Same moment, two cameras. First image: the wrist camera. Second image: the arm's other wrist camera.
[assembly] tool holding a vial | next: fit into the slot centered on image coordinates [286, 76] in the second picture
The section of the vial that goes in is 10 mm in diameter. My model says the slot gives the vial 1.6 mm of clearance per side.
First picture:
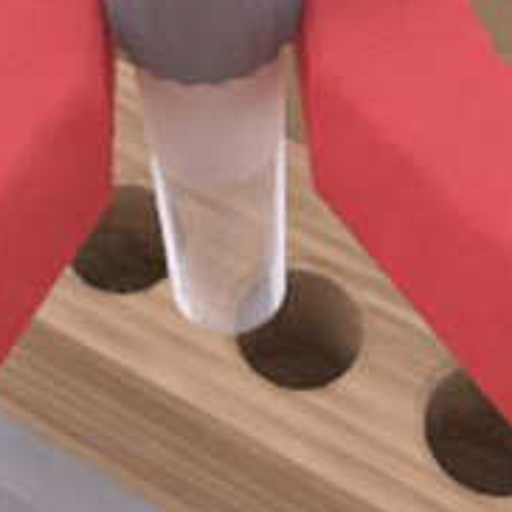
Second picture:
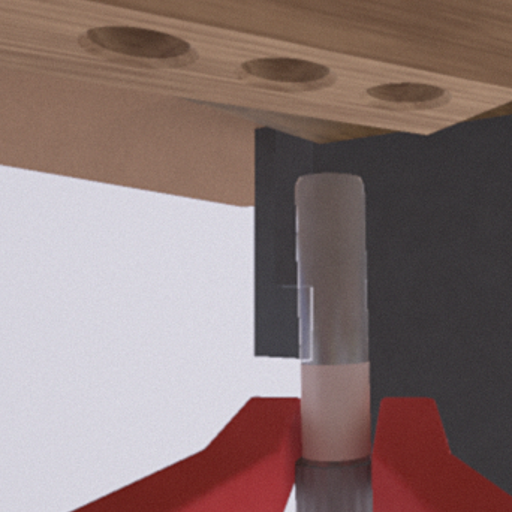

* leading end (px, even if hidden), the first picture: (229, 286)
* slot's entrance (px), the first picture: (299, 324)
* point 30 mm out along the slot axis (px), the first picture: (311, 176)
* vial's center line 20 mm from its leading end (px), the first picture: (218, 174)
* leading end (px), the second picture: (329, 178)
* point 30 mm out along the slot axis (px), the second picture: (285, 274)
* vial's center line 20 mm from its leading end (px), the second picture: (333, 315)
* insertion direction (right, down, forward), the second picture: [0.00, -1.00, -0.01]
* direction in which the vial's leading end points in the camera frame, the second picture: [-0.03, -1.00, -0.01]
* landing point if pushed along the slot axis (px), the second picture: (330, 68)
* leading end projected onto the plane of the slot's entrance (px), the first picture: (230, 355)

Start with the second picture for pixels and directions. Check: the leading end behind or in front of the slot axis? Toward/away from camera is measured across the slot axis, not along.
in front

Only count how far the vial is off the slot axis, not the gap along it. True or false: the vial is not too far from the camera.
True

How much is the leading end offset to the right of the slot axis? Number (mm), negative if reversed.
6.5

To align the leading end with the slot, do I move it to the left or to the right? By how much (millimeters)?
left, 6.5 mm

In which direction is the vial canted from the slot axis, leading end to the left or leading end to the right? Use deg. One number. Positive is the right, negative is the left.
-2

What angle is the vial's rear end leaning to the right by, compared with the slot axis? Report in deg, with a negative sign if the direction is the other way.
2

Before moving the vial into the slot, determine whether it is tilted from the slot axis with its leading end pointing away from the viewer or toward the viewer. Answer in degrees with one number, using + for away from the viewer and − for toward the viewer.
0

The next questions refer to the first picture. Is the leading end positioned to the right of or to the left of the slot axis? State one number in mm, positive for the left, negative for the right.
6.8

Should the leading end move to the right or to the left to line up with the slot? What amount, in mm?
right, 6.8 mm

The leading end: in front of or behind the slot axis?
in front

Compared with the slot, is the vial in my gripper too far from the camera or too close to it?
It's too close to the camera.

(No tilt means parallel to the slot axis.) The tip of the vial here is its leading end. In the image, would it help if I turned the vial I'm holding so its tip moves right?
No
